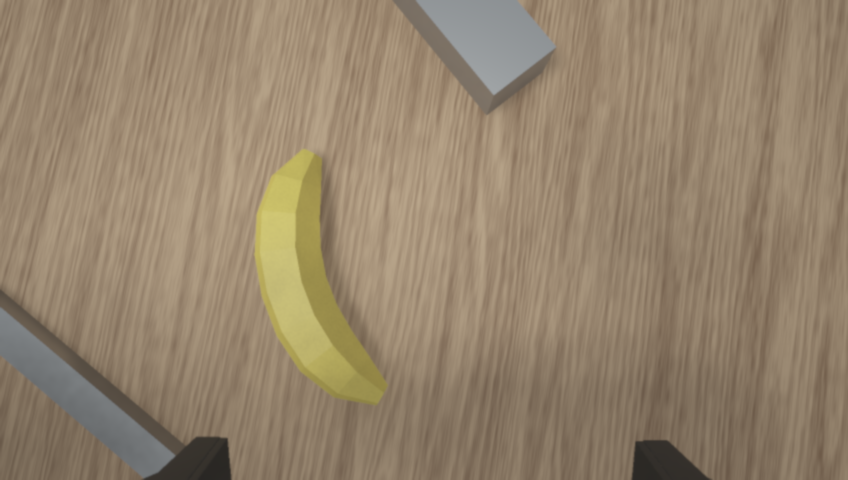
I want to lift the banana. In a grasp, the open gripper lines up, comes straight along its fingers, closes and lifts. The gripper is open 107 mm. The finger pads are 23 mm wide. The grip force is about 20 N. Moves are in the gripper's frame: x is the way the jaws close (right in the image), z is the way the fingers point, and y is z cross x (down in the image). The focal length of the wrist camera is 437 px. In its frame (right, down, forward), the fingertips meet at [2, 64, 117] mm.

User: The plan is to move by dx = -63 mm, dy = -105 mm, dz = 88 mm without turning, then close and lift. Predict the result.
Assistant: The fingers miss it, and close on air.

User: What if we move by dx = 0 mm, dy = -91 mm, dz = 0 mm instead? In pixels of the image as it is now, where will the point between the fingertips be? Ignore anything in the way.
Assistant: [430, 130]

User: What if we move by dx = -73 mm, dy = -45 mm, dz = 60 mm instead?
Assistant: [242, 262]
